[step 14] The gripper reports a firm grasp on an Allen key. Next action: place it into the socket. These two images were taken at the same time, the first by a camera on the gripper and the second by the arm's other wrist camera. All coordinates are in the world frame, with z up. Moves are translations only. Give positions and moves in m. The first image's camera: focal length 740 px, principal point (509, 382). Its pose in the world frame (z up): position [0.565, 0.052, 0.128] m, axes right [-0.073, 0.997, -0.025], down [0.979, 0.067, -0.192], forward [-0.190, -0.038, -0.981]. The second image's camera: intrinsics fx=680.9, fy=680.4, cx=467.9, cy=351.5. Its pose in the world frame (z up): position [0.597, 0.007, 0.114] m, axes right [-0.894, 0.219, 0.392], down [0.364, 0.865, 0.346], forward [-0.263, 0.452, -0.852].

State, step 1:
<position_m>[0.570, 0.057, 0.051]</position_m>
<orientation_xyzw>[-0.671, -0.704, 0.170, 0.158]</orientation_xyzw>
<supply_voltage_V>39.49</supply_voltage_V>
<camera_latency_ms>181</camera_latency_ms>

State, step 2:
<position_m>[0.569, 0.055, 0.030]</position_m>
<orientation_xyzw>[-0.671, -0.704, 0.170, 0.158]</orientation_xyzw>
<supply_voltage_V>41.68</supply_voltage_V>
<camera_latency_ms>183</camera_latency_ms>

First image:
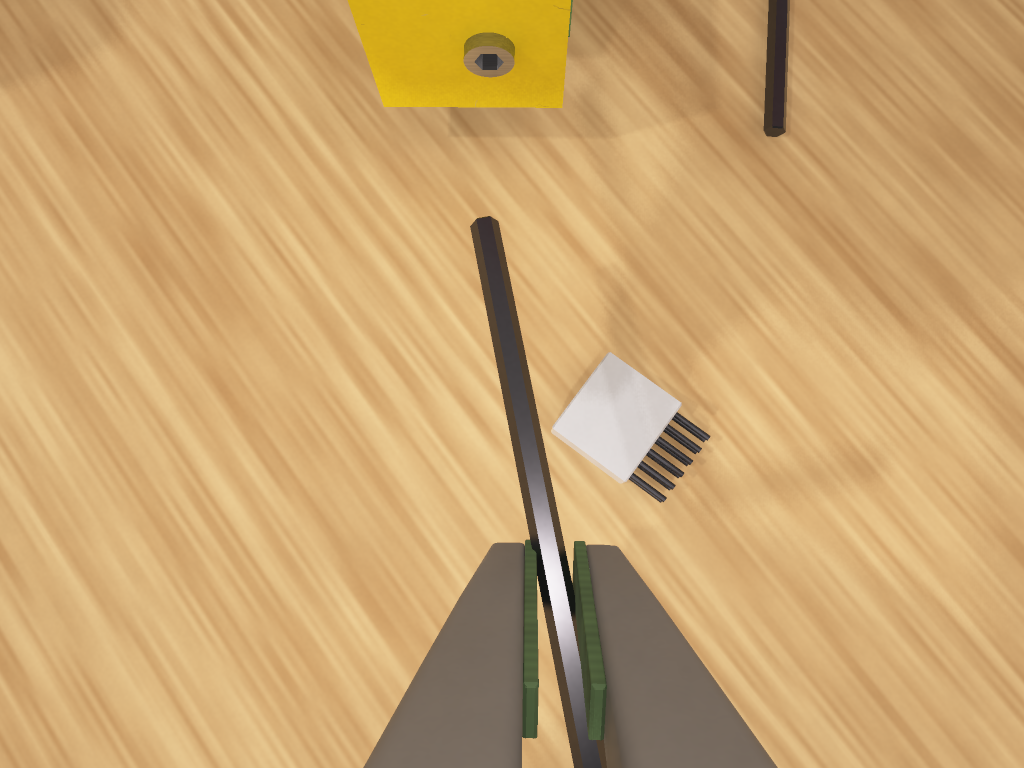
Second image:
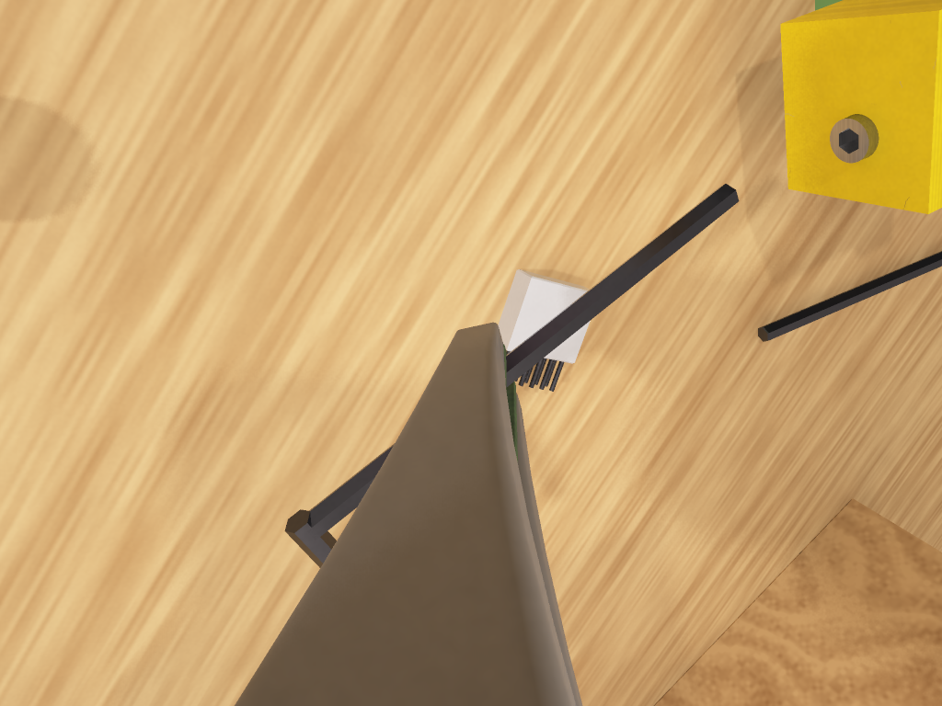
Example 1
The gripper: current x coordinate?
0.569 m

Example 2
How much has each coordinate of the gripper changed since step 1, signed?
[-0.001, -0.002, -0.021]

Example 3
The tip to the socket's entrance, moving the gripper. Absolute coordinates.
[0.544, 0.054, 0.030]
